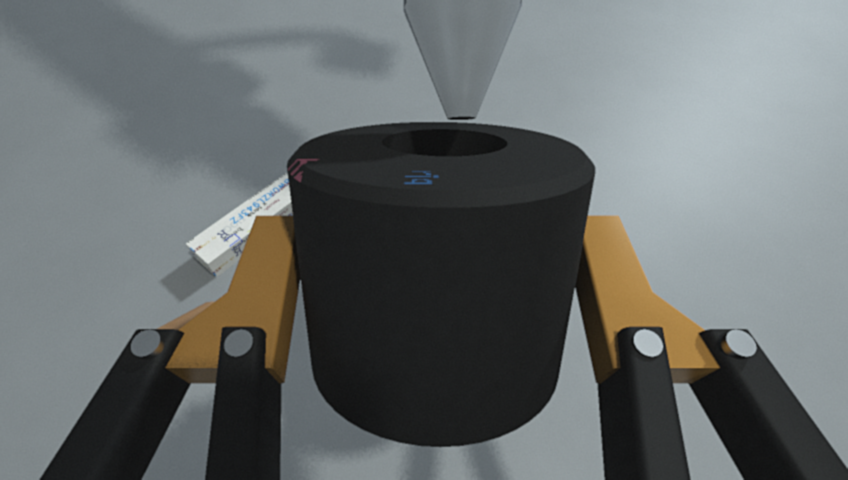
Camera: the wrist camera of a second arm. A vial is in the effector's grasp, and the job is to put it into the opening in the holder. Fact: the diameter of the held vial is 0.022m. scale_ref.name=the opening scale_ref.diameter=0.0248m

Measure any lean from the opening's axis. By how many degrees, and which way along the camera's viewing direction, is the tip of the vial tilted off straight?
16° toward the camera
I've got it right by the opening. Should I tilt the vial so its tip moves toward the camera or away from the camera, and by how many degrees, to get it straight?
Tip away from the camera, 16°
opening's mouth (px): (444,141)
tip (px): (461,118)
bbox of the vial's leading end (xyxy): [447, 116, 475, 120]
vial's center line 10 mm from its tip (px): (461,64)
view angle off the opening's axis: 78 deg
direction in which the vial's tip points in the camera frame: [0.01, 0.99, 0.15]
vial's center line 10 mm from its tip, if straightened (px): (464,62)
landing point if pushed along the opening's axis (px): (460,140)
